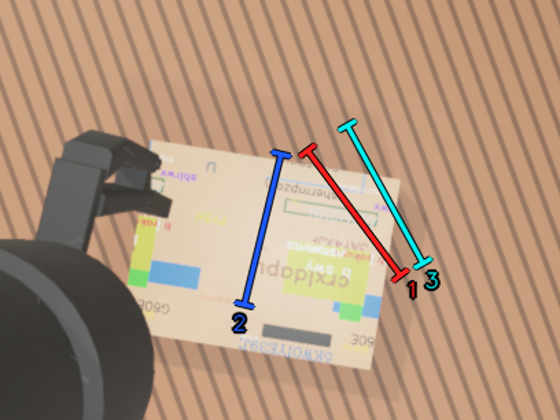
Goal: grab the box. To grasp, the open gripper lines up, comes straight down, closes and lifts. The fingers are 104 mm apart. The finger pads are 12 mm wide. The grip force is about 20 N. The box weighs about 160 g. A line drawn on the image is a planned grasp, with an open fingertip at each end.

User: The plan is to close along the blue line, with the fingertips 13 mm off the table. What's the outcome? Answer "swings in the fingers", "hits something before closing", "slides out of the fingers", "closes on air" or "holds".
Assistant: hits something before closing
